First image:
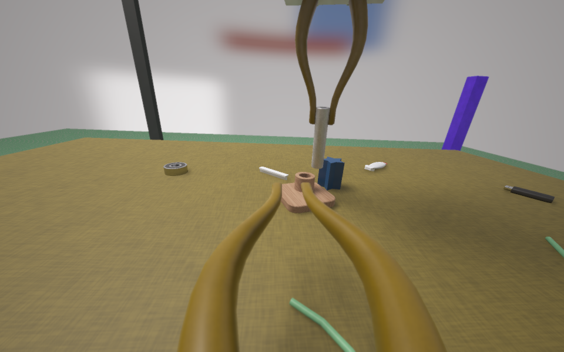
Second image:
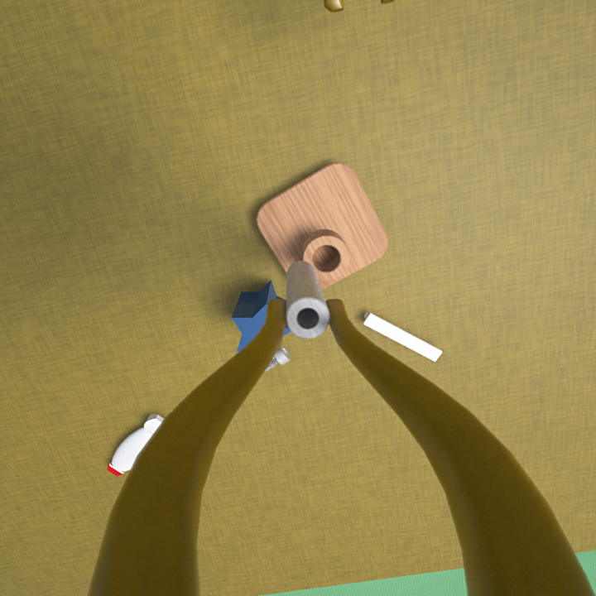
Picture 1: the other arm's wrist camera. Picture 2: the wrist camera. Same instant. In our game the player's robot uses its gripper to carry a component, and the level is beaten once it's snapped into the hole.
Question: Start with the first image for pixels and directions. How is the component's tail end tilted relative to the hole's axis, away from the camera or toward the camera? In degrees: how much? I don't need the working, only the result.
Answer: toward, 6.0°

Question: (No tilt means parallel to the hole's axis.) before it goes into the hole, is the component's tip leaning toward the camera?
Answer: no

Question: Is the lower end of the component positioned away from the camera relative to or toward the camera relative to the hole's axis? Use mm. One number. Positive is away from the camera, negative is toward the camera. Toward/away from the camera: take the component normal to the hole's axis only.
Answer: 5.7

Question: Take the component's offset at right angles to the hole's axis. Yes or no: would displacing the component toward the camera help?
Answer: Yes

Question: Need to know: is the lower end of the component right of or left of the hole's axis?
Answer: right

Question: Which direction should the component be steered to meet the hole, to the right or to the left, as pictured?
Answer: It should be steered to the left.

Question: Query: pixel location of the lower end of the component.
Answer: (317, 166)

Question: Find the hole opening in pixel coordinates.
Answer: (305, 175)

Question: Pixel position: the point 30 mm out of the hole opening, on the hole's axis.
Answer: (307, 153)

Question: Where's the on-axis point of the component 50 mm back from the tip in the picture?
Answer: (320, 128)

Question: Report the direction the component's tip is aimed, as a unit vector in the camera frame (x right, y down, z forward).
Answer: [-0.02, 0.88, 0.47]

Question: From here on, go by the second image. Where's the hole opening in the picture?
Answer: (326, 259)

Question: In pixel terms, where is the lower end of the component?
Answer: (301, 274)

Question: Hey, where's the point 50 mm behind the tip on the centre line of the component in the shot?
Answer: (304, 299)

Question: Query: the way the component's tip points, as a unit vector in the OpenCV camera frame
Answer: [-0.01, -0.25, 0.97]

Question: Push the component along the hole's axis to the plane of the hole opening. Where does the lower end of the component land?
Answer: (300, 268)

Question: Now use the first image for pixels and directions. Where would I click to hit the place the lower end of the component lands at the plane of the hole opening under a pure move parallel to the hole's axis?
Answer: (316, 174)
